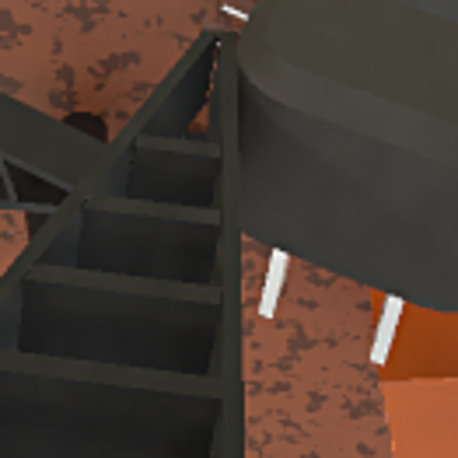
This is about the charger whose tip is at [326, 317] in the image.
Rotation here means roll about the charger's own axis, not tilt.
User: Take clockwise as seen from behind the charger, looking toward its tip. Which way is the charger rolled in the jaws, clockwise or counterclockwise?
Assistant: Clockwise
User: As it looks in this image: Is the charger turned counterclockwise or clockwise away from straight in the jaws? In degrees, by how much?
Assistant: 17.8° clockwise
